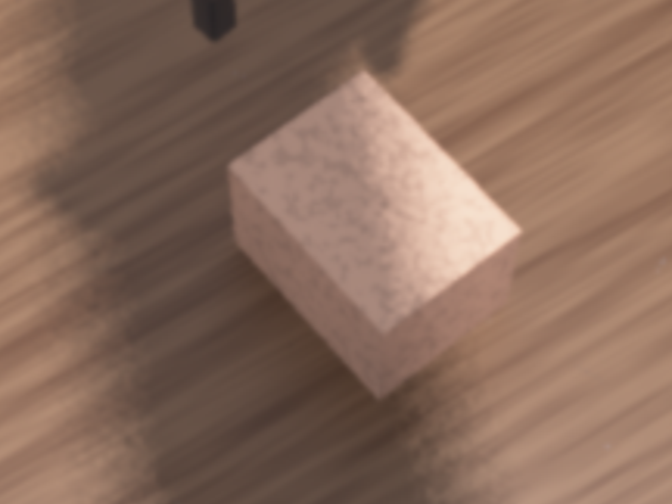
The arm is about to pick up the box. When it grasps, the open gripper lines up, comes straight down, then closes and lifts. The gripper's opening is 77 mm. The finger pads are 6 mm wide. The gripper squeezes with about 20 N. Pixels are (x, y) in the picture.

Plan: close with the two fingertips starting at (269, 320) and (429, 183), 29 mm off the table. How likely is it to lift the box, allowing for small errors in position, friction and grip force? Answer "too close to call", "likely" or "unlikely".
too close to call
